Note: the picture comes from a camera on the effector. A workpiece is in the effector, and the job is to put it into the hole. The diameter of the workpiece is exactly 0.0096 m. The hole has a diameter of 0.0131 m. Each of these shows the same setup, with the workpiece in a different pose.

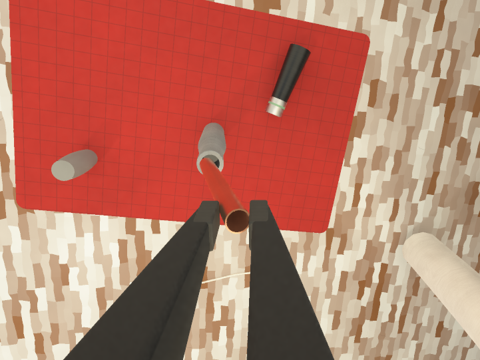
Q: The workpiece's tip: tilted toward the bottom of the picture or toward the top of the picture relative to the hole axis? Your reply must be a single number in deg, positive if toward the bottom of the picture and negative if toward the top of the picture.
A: 1
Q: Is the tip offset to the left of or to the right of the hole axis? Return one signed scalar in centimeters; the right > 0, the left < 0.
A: -0.20
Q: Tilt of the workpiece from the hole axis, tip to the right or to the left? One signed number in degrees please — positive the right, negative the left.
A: -9
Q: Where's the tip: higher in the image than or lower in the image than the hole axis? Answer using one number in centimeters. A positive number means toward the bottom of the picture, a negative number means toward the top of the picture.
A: -0.14

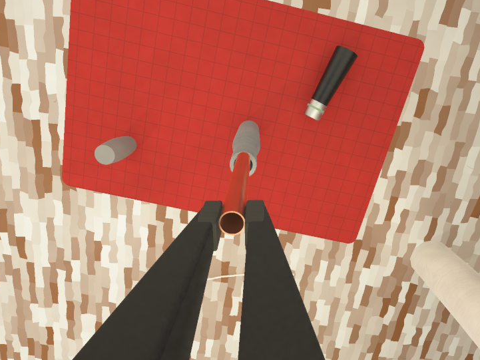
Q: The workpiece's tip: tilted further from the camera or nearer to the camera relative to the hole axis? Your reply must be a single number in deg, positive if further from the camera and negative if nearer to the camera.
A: 0
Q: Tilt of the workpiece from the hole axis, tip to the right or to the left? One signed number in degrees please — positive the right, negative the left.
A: 0
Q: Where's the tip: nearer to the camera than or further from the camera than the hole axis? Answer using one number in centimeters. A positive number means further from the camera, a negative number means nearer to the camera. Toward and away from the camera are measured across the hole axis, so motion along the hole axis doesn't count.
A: -0.49

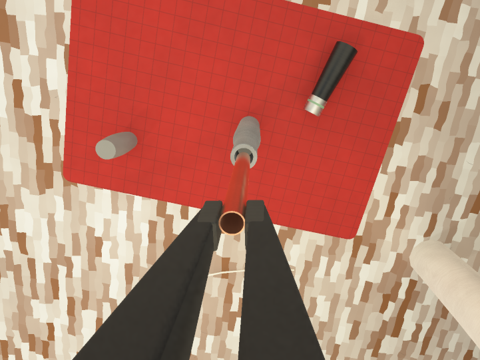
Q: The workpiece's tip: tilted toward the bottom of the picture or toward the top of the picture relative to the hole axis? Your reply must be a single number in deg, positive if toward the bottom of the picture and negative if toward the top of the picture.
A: 0
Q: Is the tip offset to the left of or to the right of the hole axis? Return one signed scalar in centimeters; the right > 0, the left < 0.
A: 0.00
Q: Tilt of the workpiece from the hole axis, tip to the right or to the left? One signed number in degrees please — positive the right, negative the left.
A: 0
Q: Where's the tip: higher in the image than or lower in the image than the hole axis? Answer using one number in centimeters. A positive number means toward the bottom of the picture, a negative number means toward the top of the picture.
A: 0.00

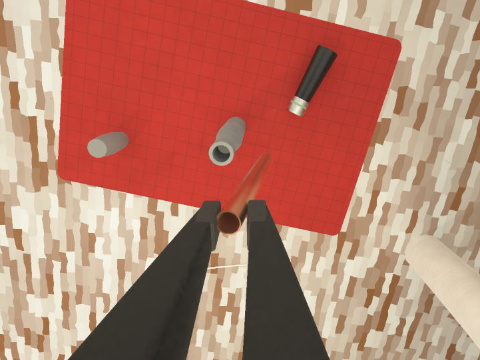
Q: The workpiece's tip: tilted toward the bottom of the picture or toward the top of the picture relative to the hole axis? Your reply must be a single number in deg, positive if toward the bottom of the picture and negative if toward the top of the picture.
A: 0
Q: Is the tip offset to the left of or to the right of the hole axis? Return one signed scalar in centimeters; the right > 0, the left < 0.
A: 3.30
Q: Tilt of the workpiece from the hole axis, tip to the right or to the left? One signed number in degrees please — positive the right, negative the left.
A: 11
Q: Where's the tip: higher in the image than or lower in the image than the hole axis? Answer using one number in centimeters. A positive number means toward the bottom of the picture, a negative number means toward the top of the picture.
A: -0.10

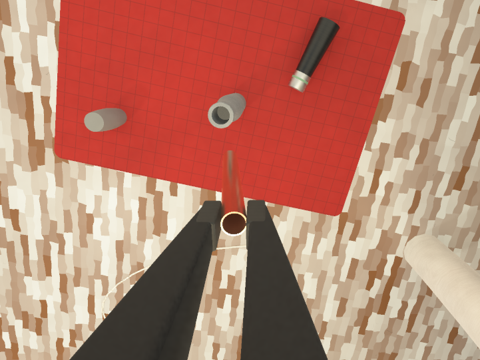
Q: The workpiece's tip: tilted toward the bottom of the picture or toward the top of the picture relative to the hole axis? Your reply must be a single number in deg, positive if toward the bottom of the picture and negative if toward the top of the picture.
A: -1
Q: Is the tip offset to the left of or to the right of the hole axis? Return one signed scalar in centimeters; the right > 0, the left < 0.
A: 0.81
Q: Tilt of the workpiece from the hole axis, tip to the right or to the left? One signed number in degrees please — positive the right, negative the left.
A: -6
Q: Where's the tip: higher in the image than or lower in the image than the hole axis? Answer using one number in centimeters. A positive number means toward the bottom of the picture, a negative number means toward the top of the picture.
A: 2.56

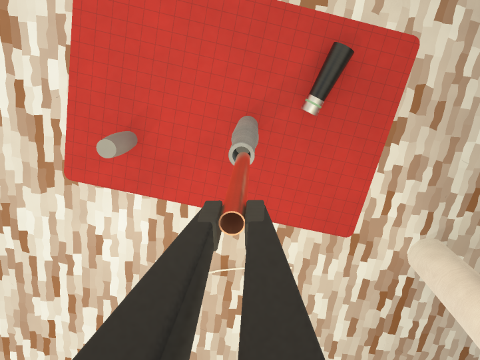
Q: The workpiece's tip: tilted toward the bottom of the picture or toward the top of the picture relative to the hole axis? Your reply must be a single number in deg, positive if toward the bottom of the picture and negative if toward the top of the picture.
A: 0
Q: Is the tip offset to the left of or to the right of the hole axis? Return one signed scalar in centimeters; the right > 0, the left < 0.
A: 0.17
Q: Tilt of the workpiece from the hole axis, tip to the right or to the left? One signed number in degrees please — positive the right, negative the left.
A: 0
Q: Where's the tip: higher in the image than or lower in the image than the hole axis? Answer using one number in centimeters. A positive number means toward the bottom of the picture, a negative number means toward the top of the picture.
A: -0.02
